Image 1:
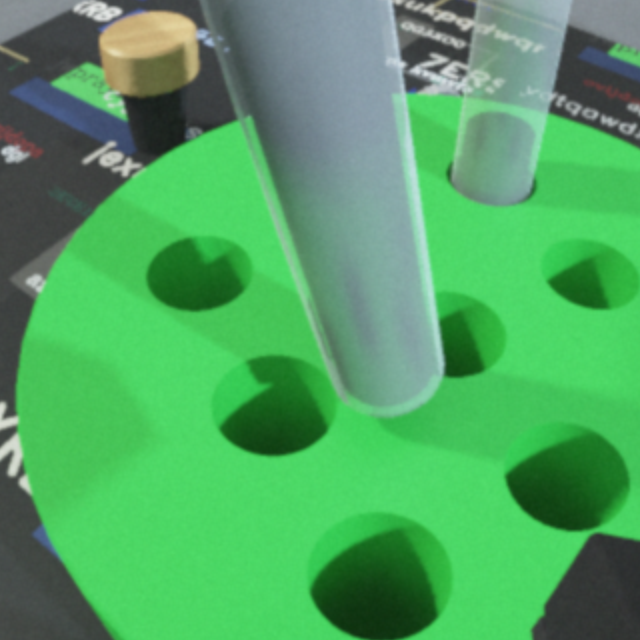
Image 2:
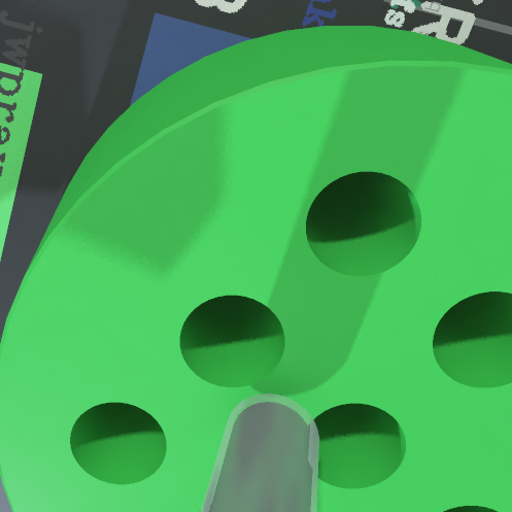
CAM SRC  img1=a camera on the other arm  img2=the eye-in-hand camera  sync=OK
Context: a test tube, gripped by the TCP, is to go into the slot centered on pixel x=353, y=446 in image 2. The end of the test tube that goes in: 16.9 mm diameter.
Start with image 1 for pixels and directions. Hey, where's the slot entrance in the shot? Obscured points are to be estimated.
[449, 332]
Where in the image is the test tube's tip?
[388, 370]
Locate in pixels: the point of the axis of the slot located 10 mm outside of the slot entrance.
[457, 291]
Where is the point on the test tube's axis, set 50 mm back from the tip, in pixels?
[324, 114]
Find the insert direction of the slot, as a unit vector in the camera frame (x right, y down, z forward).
[-0.09, 0.74, 0.67]
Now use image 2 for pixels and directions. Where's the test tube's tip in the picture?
[272, 434]
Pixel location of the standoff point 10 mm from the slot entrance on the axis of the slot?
[364, 480]
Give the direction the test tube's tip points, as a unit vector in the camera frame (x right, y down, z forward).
[0.30, -0.17, 0.94]
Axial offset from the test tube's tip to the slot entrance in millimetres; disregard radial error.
6.1 mm
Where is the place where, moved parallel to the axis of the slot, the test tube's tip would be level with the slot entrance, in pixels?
[268, 415]
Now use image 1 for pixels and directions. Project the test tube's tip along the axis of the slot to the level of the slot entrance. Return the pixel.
[385, 395]
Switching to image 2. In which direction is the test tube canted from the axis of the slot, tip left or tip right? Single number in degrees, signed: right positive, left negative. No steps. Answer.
8
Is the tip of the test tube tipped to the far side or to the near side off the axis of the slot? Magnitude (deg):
Far side, 11°
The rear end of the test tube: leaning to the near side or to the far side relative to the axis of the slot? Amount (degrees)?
Near side, 11°
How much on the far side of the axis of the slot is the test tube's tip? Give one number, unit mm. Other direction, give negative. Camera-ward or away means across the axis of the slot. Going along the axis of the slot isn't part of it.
-10.5
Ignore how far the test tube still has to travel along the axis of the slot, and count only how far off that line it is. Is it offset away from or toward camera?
Toward
